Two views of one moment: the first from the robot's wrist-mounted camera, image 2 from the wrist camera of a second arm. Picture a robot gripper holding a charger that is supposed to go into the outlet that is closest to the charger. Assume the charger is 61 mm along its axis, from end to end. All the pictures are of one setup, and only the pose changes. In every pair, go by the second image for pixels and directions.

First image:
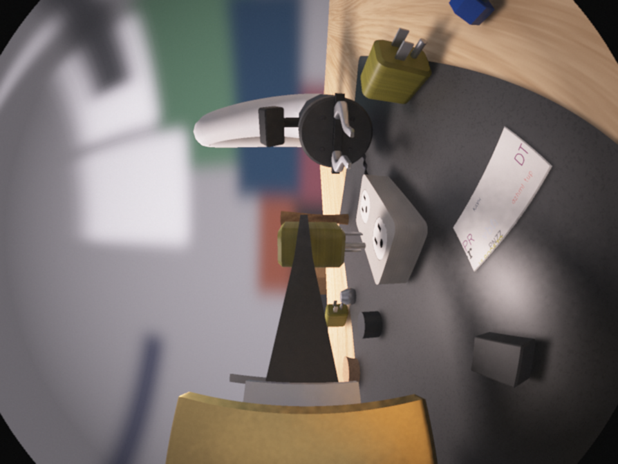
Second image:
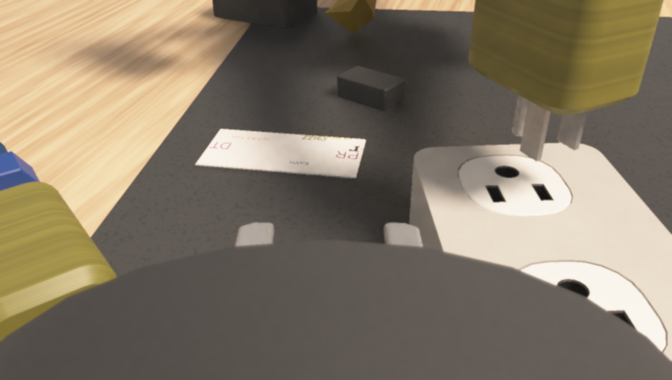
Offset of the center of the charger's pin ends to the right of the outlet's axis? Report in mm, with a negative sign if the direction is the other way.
+4

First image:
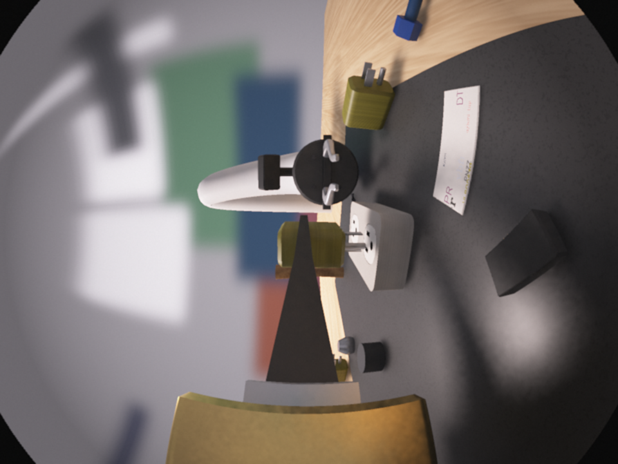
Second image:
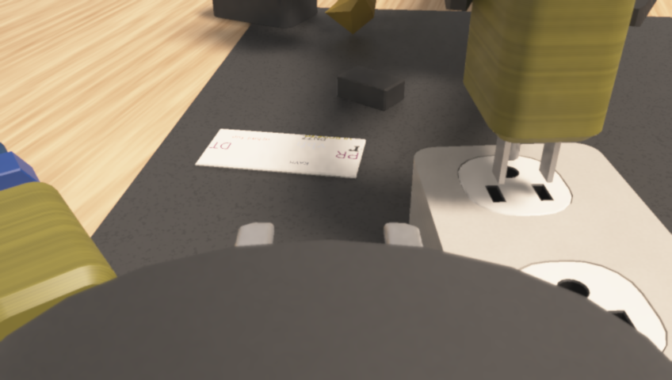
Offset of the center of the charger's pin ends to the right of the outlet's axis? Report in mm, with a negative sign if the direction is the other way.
0
